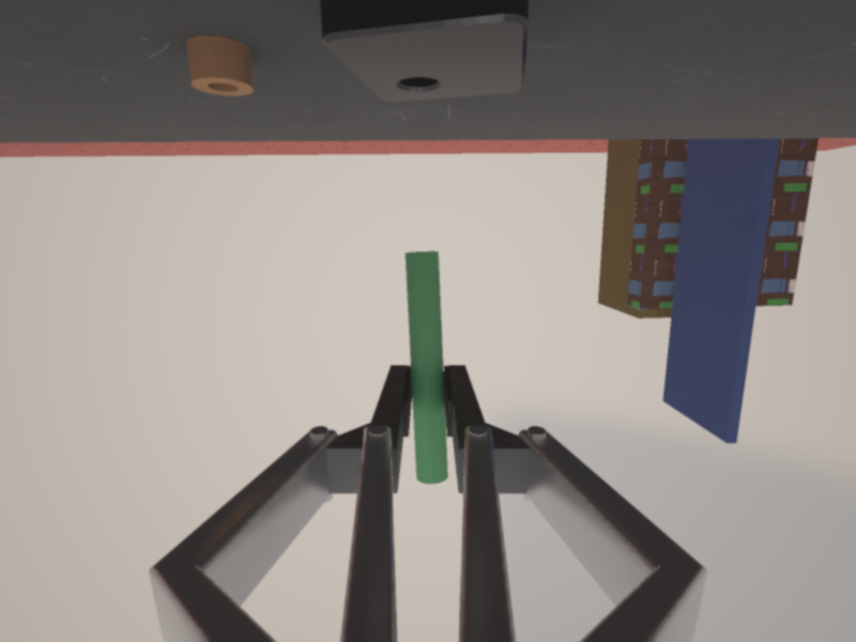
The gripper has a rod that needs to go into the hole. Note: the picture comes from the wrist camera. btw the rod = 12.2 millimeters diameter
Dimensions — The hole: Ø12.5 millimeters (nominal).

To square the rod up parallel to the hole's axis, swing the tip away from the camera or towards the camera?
towards
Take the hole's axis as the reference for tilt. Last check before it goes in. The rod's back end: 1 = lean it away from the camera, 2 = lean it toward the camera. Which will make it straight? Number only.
1
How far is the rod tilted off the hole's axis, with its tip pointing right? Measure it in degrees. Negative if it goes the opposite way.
-1.6
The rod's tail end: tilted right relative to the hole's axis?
yes
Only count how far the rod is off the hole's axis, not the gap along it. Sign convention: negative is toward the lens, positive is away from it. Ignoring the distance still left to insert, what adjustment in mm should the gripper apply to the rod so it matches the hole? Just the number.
-5.3
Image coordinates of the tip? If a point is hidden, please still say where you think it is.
[421, 252]
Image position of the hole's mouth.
[418, 84]
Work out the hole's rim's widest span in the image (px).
38
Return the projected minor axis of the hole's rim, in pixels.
13
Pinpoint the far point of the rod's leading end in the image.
[421, 253]
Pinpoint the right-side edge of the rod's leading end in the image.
[438, 251]
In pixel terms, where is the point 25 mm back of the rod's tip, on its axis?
[424, 321]
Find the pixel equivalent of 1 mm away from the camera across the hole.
1.0
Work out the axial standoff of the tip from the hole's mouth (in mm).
53.8
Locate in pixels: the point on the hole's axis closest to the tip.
[422, 253]
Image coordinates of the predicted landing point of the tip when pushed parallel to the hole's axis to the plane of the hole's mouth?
[418, 89]
